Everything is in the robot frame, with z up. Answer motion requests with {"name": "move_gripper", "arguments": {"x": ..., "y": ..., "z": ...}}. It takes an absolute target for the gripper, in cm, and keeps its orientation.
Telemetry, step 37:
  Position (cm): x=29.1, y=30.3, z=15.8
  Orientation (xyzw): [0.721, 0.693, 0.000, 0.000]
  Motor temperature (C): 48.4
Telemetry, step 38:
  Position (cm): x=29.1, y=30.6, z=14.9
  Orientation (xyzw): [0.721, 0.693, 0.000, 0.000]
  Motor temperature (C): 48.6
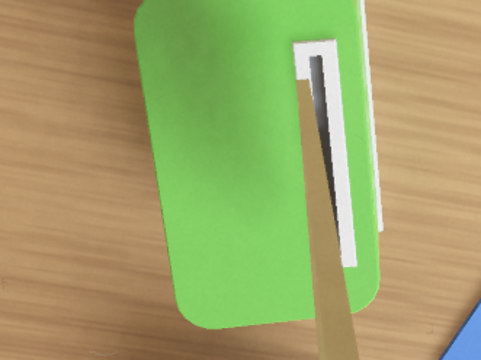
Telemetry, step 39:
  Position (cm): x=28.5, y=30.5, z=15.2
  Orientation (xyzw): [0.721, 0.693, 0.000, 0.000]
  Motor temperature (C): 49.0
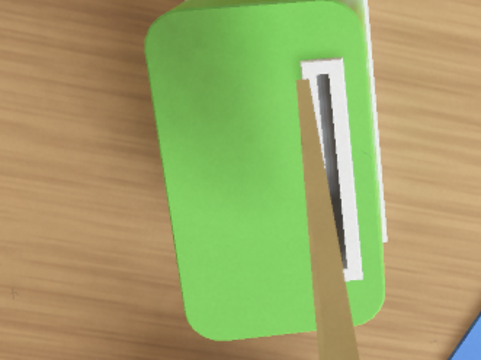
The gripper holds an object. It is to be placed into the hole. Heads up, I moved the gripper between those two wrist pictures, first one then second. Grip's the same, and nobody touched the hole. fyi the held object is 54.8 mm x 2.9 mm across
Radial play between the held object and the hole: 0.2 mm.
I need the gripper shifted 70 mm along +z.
{"name": "move_gripper", "arguments": {"x": 28.5, "y": 30.5, "z": 22.2}}
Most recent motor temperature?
49.0 C
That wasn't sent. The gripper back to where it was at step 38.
{"name": "move_gripper", "arguments": {"x": 29.1, "y": 30.6, "z": 14.9}}
